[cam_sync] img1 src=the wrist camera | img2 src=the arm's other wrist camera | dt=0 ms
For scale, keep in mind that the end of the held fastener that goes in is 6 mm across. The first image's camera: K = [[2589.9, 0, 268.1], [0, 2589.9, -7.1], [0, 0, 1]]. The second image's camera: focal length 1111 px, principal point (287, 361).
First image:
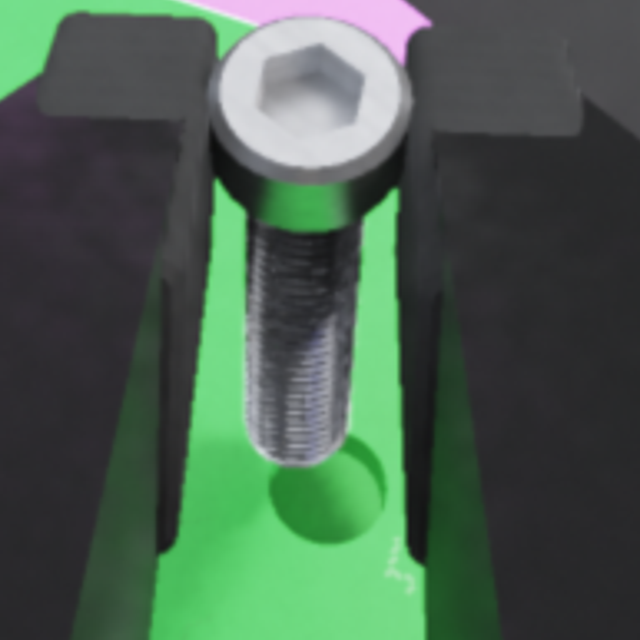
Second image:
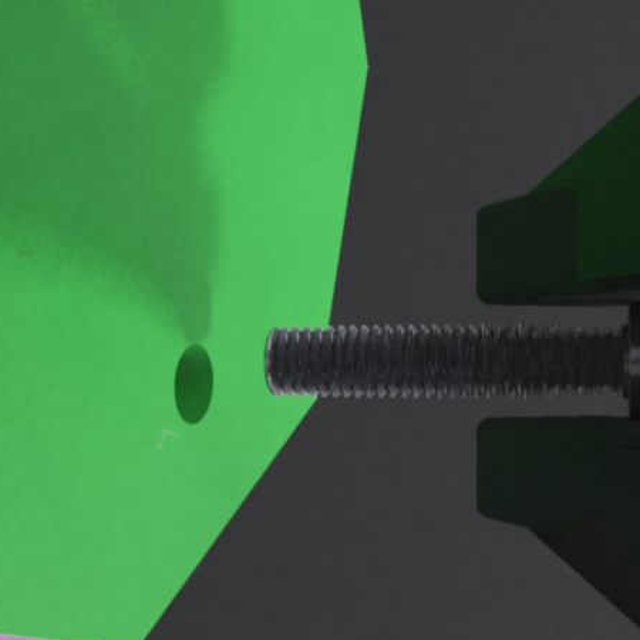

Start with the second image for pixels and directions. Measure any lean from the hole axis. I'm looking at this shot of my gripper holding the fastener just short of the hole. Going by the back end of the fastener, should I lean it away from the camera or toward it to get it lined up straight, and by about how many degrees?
Toward the camera, 9°

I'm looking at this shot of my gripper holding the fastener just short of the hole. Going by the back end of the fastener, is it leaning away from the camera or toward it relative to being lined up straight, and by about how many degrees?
Away from the camera, 9°

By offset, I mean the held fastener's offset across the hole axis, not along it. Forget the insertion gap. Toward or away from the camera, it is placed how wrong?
Too far away from the camera

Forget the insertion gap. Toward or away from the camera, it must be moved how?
Toward the camera

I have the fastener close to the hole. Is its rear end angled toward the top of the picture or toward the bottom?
Top

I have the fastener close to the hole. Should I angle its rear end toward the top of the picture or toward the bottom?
Bottom

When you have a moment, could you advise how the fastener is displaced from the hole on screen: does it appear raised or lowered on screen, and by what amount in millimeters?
Raised, 2.3 mm
